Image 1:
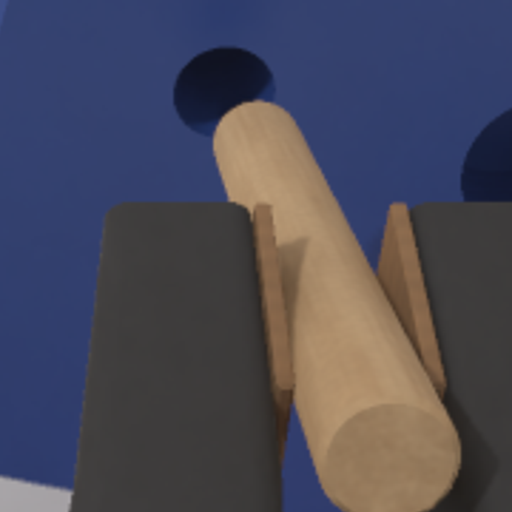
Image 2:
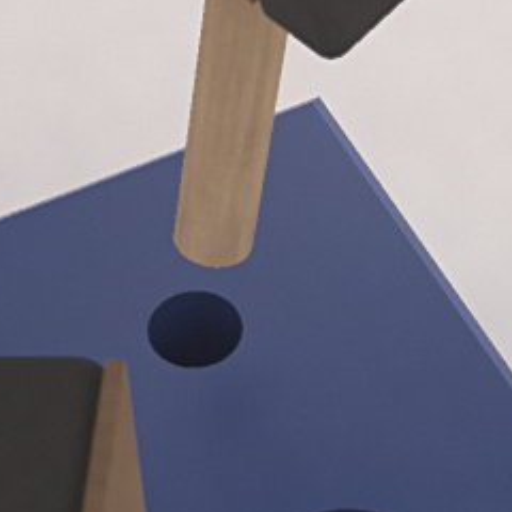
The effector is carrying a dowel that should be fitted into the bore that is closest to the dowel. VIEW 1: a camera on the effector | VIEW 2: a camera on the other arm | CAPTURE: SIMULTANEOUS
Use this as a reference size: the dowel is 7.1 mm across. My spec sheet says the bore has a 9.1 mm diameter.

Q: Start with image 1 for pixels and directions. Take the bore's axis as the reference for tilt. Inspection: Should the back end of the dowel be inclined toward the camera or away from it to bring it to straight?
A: The back end should be inclined 12° away from the camera.

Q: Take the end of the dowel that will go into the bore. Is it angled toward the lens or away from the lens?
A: Away from the lens

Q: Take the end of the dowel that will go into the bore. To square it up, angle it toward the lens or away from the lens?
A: Toward the lens

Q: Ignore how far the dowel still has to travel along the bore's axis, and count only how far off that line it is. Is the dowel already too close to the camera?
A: Yes

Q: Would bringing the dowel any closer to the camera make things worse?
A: Yes

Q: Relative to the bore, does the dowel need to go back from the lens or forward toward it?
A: Back from the lens, 1 mm.

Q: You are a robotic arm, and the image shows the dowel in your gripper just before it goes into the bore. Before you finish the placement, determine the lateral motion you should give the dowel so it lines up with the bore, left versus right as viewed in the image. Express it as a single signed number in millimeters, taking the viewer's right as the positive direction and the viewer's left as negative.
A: -2 mm

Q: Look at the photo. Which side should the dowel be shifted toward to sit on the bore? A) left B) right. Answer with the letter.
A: A

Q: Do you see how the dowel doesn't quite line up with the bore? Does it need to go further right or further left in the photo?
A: It needs to go further left.
